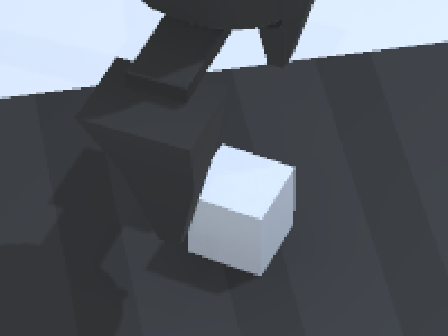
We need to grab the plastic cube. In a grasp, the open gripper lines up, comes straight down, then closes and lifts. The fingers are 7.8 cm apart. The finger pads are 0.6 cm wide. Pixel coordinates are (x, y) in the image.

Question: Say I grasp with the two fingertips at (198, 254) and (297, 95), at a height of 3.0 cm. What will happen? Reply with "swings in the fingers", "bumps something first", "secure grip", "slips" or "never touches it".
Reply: never touches it
